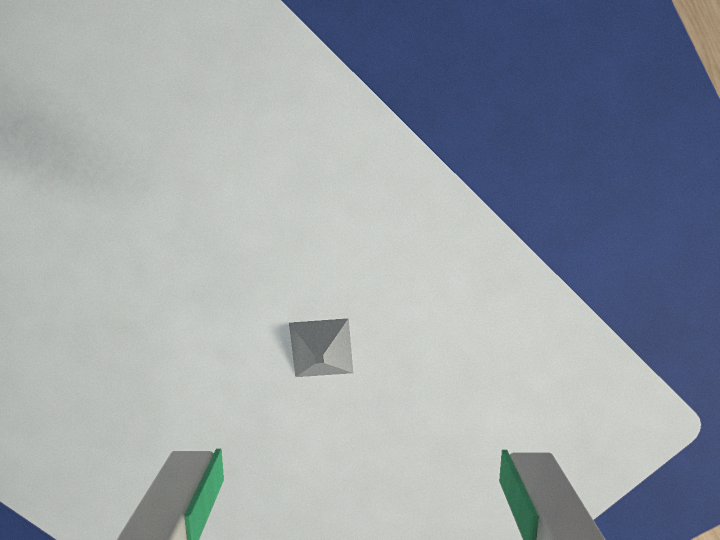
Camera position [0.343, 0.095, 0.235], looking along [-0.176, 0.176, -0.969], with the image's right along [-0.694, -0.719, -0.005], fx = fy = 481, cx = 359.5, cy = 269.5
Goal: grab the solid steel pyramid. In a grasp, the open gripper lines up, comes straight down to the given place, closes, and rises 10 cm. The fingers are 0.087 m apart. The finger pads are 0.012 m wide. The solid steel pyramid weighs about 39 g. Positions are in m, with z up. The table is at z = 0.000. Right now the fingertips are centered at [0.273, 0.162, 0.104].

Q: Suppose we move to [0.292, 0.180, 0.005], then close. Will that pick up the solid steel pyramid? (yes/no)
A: no

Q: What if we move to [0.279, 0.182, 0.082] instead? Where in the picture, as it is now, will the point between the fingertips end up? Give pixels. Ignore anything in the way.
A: [313, 448]

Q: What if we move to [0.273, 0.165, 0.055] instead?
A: [356, 393]

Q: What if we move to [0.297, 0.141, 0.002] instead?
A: [358, 279]

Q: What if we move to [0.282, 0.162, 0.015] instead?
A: [349, 336]

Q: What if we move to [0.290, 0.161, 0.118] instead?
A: [322, 455]

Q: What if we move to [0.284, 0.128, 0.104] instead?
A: [419, 373]

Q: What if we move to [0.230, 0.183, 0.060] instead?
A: [398, 490]

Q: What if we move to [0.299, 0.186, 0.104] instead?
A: [249, 458]
